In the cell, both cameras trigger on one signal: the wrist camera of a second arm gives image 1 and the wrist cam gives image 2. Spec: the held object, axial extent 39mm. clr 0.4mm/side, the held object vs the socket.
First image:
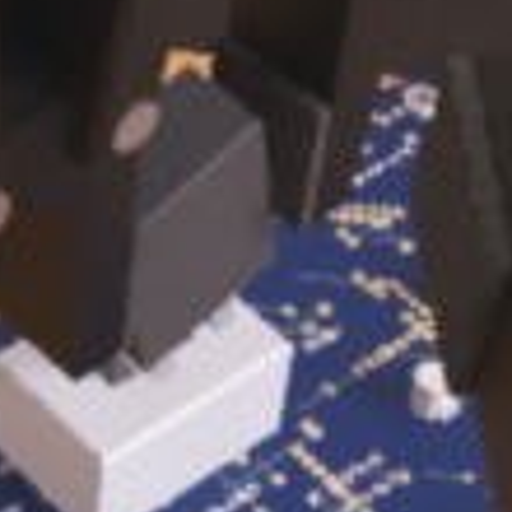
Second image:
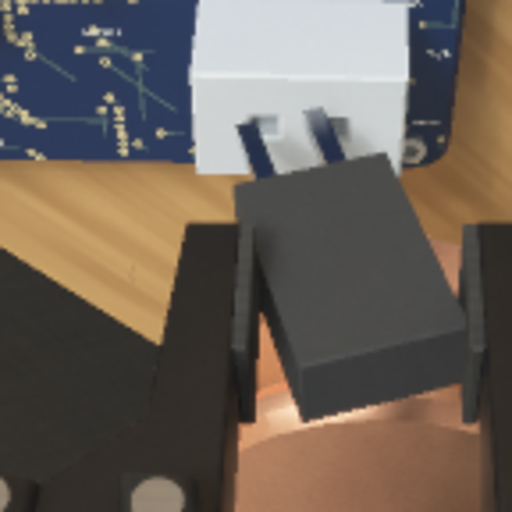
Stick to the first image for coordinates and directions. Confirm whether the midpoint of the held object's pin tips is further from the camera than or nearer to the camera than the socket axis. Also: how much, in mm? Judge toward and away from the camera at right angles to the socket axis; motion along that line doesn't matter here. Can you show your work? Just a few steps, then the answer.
The first image: tip at (188, 344), socket at (142, 349)
The second image: tip at (279, 123), socket at (299, 129)
Let g be the gap along the axis, d the offset away from the first image's camera, and s the offset to the right in the first image
s ≈ 4.5 mm
In the first image it looks 1.1 mm out along the axis: 0.65 g + 0.76 d - 0.01 s = 1.1
In the second image it looks -2.2 mm across the axis (right is positive): -0.72 d - 0.69 s = -2.2
Solving: g = 3.2 mm, d = -1.3 mm
Final answer: nearer, 1.3 mm

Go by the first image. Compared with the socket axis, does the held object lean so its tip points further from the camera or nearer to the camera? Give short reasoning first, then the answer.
Tip at (188, 344)
30 mm back along its center line: (163, 202)
If it were straight, that would be at (217, 132)
The difference has a component of 64.9 px nearer to the camera
At about 7.88 px/mm, that's 64.9 / 7.88 = 8.2 mm
Its tail end leans asin(8.2 / 30) = 16° that way, so its tip points further from the camera
Final answer: further

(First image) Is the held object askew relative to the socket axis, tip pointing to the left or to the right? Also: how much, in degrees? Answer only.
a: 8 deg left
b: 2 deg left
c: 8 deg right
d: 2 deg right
c

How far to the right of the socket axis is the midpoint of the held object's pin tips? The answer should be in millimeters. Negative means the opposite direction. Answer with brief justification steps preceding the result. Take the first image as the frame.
Tip at (188, 344), socket at (142, 349)
Gap along the axis ≈ 3.2 mm
Pushed straight in, it lands at (185, 365)
Its miss has a component of 44.8 px to the right
Scale that way ≈ 10.01 px/mm
Offset = 44.8 / 10.01 = 4.5 mm
Final answer: 4.5

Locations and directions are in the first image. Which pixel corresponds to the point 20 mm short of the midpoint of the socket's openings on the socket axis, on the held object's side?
(158, 215)

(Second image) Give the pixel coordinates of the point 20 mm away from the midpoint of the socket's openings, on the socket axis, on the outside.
(294, 259)

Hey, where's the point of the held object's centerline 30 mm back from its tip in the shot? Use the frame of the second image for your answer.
(356, 308)

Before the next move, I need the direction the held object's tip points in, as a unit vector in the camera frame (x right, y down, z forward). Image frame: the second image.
[-0.28, -0.68, 0.68]

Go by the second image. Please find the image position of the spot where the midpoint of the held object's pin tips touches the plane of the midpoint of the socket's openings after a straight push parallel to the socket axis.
(280, 104)

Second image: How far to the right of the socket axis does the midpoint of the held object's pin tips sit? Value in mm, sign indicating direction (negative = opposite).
-2.3

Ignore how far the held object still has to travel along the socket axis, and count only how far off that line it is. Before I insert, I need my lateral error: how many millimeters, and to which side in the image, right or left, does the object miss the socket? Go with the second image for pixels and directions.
2.3 mm, left

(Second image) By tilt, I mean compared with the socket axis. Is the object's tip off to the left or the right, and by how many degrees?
The left, 17°

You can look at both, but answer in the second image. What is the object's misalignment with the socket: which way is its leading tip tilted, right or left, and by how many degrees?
Left, 17 degrees
